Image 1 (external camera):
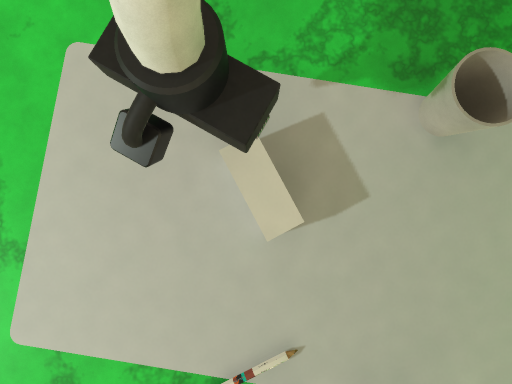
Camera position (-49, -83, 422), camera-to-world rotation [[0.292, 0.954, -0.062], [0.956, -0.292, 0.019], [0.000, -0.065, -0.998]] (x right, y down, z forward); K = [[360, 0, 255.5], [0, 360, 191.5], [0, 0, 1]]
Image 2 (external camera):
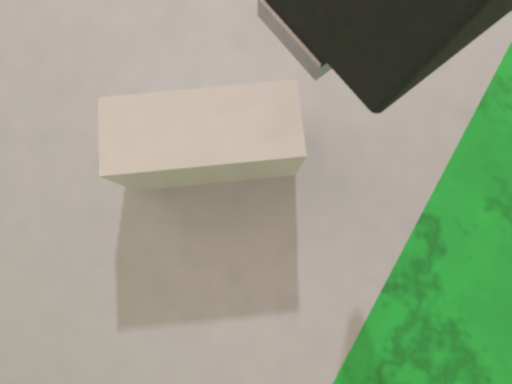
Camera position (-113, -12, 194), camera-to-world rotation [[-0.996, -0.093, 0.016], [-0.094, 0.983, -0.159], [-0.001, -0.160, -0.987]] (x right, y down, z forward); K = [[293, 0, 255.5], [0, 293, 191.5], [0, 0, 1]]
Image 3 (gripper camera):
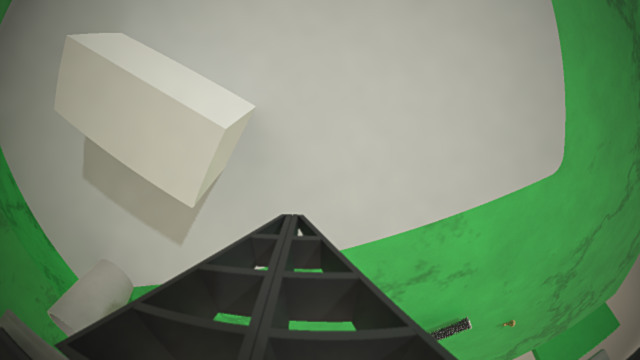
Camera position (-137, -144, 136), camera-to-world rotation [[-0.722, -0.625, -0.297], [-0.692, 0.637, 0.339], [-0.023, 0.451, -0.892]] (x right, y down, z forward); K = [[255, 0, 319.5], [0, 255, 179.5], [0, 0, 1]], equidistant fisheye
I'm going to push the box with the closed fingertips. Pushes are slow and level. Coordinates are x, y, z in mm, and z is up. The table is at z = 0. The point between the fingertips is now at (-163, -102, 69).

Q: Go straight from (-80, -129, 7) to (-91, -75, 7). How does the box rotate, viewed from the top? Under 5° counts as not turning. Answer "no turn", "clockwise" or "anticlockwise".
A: clockwise
